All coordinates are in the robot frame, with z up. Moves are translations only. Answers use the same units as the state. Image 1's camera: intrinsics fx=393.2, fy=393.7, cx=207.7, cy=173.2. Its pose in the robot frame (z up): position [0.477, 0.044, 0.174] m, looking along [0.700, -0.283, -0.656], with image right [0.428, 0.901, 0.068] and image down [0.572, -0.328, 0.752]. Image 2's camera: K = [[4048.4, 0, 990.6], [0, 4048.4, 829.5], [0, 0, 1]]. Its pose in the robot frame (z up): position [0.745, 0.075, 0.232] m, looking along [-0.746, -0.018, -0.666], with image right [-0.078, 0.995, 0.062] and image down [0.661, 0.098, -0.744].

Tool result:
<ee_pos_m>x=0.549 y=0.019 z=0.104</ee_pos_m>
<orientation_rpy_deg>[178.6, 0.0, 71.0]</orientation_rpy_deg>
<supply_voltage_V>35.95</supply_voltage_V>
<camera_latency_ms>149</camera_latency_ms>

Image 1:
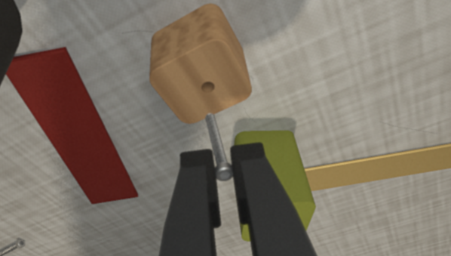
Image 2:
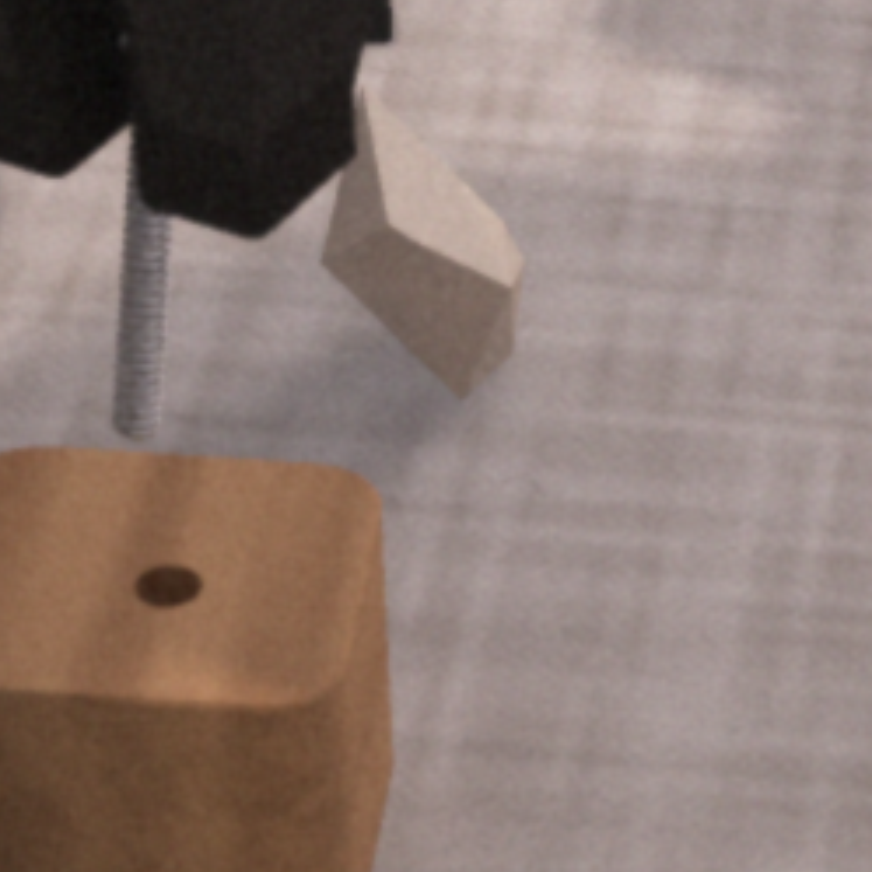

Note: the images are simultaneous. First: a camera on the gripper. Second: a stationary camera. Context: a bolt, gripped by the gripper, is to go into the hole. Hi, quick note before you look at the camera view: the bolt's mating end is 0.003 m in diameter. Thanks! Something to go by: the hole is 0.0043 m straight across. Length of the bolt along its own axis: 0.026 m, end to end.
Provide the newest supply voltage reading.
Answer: 35.95 V

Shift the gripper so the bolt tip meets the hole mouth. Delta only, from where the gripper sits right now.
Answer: x=-0.001 y=0.001 z=-0.013

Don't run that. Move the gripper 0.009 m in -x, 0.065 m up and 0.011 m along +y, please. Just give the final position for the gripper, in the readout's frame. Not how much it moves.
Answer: x=0.540 y=0.030 z=0.169
